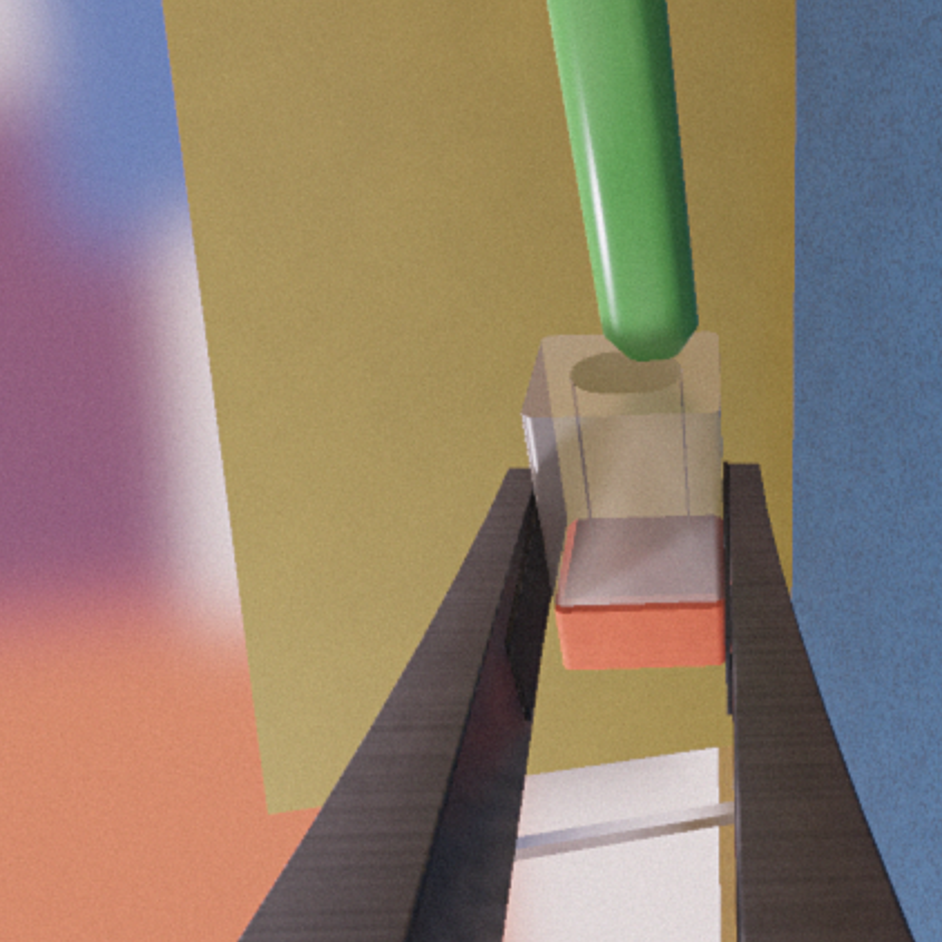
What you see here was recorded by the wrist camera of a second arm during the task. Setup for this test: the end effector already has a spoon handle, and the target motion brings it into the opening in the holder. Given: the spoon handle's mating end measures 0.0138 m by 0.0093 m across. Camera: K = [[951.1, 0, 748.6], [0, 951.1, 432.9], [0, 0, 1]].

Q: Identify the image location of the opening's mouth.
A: (626, 371)

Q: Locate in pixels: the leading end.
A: (653, 350)

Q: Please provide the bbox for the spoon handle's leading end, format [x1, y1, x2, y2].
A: [625, 340, 682, 361]

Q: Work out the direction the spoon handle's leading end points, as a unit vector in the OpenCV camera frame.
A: [0.06, 0.81, 0.59]

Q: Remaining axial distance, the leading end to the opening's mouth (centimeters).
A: 0.4 cm

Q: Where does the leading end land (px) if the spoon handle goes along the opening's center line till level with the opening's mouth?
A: (655, 372)

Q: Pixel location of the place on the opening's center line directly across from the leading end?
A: (624, 350)

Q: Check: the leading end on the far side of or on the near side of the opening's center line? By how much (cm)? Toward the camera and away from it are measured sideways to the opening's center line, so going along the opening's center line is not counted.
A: Near side, 0.1 cm

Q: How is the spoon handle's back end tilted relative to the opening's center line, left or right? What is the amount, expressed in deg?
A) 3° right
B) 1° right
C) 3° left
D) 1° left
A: C

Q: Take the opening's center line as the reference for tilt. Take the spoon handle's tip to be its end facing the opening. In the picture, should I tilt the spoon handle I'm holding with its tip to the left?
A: Yes

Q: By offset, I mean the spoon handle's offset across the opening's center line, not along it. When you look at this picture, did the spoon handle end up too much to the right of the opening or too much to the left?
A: right

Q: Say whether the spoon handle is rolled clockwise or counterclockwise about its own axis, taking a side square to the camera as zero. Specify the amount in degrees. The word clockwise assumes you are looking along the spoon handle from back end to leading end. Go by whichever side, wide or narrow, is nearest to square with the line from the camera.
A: Clockwise, 6°
